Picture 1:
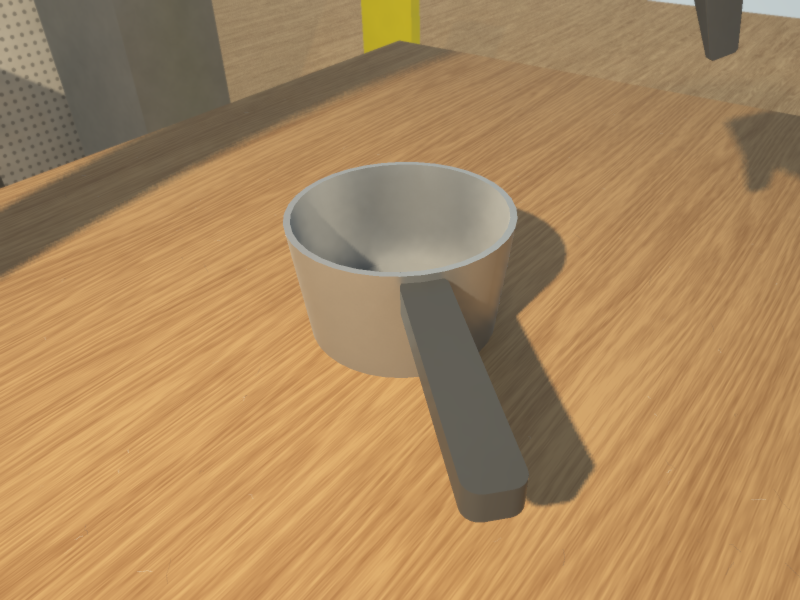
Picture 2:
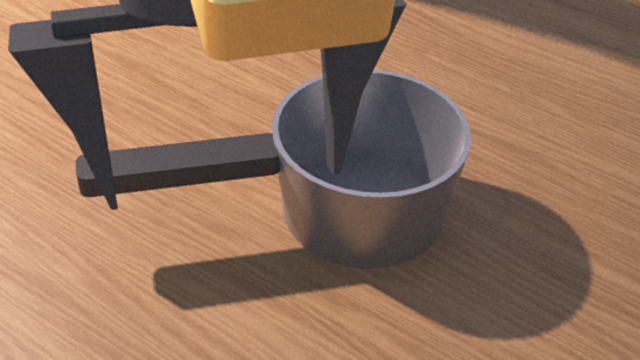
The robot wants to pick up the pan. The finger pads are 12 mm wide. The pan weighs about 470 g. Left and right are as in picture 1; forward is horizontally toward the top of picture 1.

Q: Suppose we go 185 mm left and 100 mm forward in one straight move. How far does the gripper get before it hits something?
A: All the way
